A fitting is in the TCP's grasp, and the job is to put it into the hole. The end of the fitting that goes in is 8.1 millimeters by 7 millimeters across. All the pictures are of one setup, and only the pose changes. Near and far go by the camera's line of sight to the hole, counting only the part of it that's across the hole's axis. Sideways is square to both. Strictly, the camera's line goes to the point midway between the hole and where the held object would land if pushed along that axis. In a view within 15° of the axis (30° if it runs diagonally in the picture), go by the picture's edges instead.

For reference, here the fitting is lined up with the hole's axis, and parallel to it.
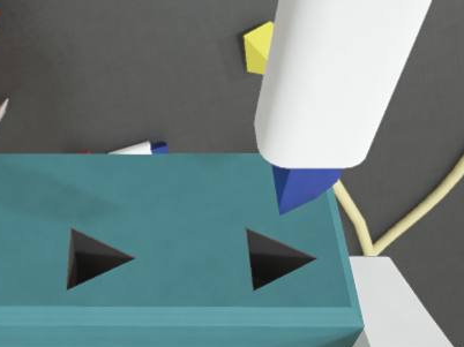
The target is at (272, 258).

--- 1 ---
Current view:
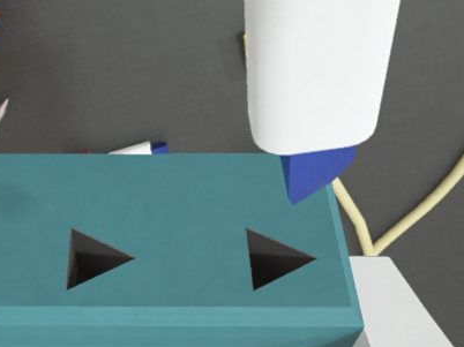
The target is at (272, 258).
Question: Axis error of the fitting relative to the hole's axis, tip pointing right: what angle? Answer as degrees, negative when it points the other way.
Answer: +9

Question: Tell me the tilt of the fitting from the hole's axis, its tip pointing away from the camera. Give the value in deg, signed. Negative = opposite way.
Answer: +4

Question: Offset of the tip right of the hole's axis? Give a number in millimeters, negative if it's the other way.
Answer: +1

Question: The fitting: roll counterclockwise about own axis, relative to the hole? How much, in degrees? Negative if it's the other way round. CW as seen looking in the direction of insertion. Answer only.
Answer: +1

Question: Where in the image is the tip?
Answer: (304, 184)

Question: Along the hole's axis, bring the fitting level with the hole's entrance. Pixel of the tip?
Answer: (275, 275)

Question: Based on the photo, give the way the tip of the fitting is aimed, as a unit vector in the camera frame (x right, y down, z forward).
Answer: [0.19, 0.54, 0.82]

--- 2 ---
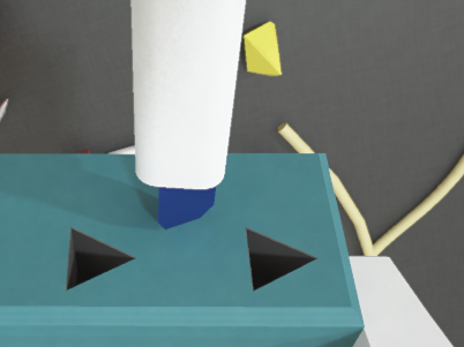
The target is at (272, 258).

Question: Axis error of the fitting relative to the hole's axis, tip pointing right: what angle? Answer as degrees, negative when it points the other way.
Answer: +2

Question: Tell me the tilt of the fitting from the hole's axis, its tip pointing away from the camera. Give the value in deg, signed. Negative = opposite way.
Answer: -4

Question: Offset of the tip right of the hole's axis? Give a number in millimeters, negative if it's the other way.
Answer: -13

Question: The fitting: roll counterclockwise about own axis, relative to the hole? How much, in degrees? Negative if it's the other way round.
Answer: -6

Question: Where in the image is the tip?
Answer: (178, 216)

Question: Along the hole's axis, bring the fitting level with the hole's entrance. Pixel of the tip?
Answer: (177, 218)

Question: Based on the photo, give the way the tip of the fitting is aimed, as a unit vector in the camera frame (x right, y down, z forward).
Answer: [0.03, 0.61, 0.79]
